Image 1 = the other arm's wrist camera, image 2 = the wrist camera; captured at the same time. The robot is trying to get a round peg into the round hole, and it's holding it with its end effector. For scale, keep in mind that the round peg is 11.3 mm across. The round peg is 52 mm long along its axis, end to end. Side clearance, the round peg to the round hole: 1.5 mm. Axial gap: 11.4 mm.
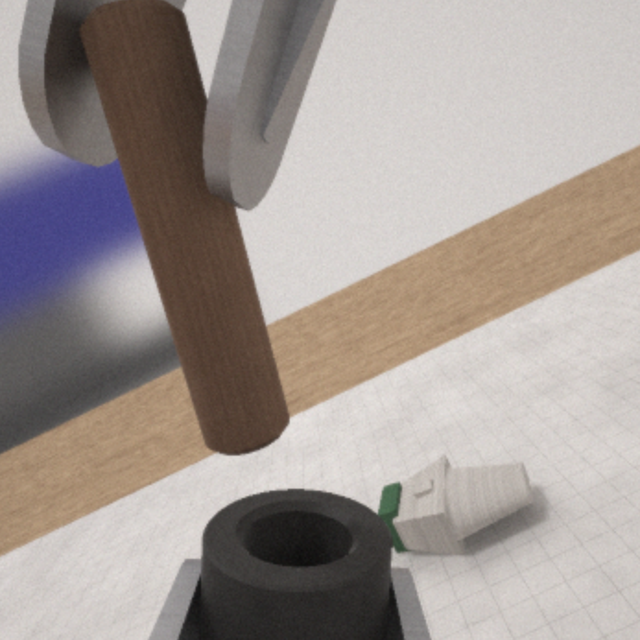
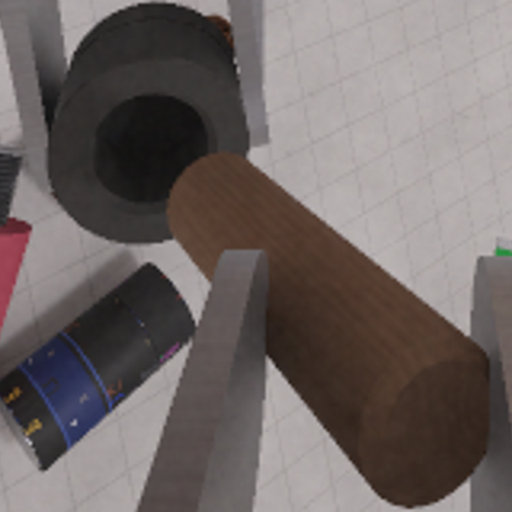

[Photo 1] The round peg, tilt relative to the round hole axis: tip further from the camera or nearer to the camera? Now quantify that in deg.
5° further

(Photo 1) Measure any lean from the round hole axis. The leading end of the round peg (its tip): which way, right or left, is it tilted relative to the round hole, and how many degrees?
Right, 16°

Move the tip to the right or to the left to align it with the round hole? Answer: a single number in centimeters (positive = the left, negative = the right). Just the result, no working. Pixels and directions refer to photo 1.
-0.68

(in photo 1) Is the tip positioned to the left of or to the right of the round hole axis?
Left

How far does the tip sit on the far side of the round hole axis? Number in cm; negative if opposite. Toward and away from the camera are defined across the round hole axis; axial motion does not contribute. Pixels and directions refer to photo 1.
0.26
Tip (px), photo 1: [250, 437]
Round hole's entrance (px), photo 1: [298, 530]
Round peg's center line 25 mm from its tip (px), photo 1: [197, 251]
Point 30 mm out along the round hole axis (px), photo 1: [309, 300]
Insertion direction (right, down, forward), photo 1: [-0.05, 0.99, 0.12]
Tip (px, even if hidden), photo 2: [213, 200]
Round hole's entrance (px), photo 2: [150, 152]
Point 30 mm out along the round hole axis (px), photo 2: [144, 292]
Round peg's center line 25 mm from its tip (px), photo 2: [294, 281]
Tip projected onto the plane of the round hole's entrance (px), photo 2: [209, 156]
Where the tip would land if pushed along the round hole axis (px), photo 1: [247, 519]
